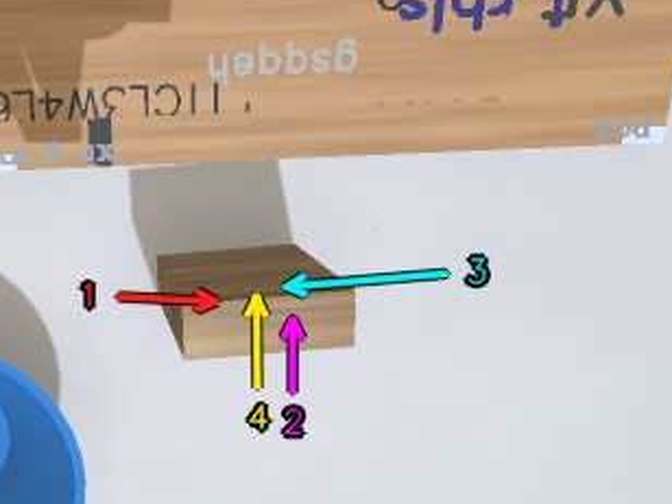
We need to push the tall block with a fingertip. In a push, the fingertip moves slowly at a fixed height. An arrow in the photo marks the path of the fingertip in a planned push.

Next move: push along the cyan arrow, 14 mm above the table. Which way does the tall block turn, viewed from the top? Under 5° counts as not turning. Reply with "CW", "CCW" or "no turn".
no turn
